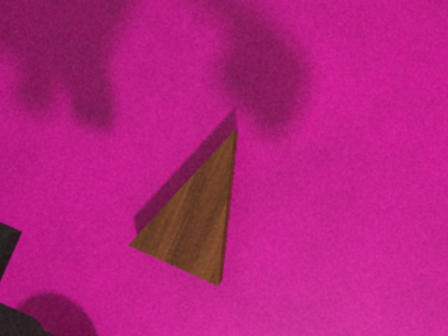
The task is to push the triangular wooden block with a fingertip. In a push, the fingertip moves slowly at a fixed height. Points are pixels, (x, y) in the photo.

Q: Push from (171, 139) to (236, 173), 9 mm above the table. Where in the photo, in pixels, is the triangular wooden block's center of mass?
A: (196, 219)

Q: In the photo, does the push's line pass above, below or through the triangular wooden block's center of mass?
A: Above it

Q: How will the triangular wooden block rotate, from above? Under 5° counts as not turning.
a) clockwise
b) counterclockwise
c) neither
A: a
